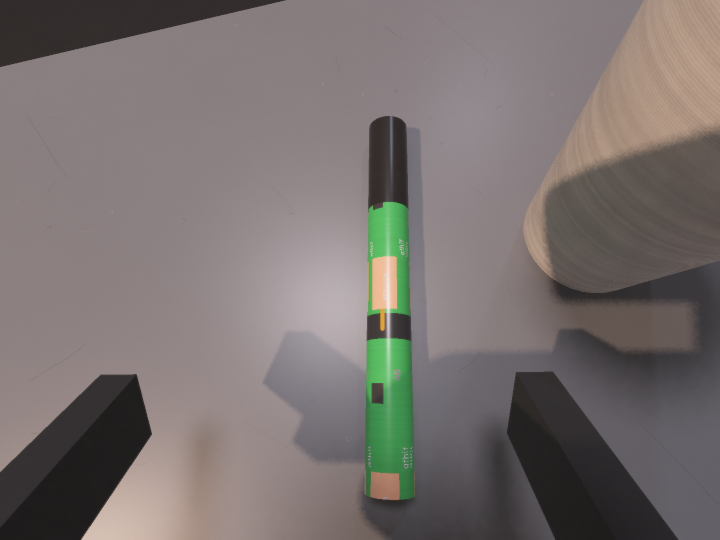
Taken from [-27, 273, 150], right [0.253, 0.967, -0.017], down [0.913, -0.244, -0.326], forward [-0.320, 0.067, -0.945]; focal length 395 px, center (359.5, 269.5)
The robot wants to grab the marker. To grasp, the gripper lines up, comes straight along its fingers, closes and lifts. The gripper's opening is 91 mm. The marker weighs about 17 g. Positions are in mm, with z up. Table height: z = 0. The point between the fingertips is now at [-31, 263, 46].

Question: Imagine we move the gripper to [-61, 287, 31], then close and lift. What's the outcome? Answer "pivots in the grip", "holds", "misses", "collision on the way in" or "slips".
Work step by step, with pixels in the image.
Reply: Open fingertips: [238, 286] and [528, 284]
Their height above the table: 31 mm
Way in: clear.
Between the pads: nothing. They close 12 mm short of it.
Answer: misses
